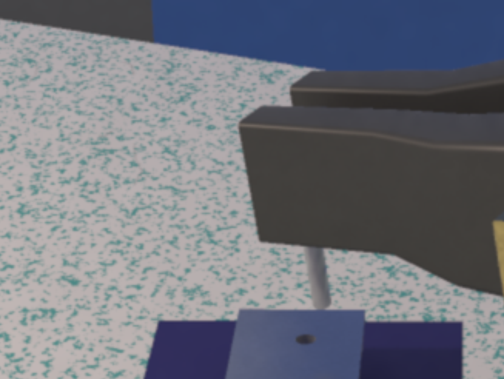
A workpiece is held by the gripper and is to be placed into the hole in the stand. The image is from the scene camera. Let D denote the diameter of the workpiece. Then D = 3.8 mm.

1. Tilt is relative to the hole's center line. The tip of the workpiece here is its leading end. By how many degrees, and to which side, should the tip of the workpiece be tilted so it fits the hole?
5° to the left
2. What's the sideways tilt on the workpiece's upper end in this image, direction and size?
Left, 5°
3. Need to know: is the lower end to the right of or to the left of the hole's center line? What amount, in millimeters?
3.4 mm right
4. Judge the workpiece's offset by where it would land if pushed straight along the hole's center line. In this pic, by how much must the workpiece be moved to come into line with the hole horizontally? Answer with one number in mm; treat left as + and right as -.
+3.4 mm
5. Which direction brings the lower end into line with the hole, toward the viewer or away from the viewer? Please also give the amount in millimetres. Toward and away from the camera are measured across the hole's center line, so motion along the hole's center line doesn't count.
1.6 mm away
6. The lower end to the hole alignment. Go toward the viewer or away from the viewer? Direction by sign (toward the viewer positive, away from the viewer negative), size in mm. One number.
-1.6
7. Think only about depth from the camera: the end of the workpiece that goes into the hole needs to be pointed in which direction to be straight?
Toward the camera
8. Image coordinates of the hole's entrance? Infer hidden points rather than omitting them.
(305, 339)
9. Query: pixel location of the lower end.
(322, 303)
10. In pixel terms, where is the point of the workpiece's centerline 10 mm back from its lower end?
(316, 268)
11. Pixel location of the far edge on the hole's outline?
(305, 334)
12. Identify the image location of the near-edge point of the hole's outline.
(305, 344)
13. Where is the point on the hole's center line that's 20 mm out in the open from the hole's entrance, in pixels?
(302, 247)
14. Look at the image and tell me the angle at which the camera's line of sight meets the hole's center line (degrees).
61
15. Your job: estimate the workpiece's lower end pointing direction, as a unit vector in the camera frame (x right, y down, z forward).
[0.08, 0.72, 0.68]
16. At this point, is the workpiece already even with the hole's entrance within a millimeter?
No
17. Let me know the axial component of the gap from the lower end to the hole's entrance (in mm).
8.6
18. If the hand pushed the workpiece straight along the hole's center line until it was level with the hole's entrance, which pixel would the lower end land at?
(323, 342)
